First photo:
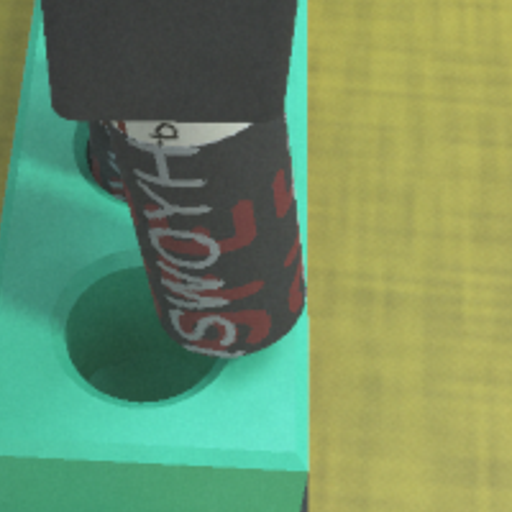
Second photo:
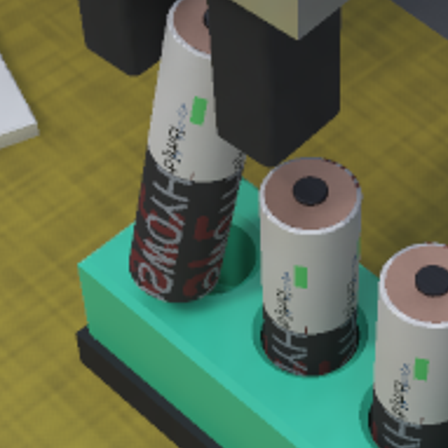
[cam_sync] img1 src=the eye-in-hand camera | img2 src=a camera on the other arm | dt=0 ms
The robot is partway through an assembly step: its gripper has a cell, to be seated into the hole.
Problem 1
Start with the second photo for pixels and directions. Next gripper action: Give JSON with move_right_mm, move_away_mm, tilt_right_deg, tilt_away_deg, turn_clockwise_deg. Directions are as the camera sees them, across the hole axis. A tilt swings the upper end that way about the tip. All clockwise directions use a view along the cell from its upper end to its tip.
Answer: {"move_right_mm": 7.2, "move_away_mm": 7.8, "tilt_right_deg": -11, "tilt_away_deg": -1, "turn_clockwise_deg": 0}
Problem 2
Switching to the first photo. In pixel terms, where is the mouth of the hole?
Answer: (143, 325)
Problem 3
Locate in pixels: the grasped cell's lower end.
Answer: (231, 297)
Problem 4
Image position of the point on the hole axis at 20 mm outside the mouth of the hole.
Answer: (140, 232)
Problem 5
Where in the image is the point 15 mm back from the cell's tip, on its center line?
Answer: (215, 214)
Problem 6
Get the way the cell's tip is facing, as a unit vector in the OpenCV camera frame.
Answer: [0.16, 0.62, 0.76]
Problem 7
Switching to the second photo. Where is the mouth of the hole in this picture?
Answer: (208, 250)
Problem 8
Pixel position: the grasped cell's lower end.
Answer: (174, 268)
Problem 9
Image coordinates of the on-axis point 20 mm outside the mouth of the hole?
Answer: (203, 186)
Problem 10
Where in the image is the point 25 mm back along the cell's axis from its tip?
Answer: (190, 183)
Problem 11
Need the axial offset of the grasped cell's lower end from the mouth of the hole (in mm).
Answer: 5
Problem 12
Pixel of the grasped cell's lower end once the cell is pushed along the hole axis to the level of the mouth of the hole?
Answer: (175, 283)
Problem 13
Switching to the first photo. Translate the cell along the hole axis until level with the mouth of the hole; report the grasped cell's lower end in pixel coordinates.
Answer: (229, 319)
